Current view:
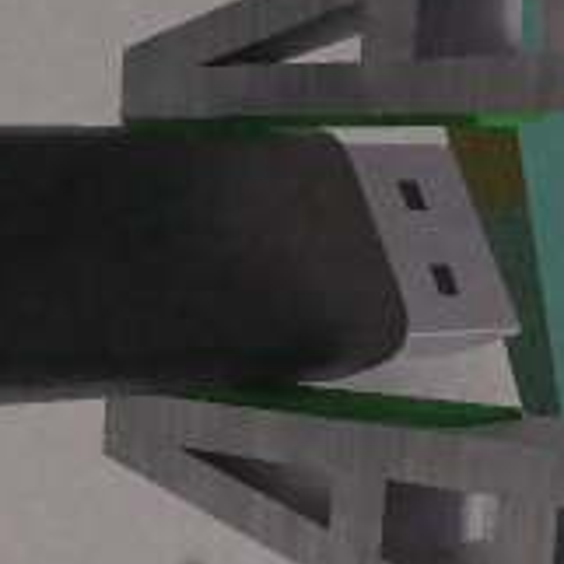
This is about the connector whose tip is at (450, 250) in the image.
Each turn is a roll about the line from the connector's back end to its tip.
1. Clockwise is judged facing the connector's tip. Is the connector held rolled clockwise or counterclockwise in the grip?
Clockwise
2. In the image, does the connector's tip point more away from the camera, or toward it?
Away
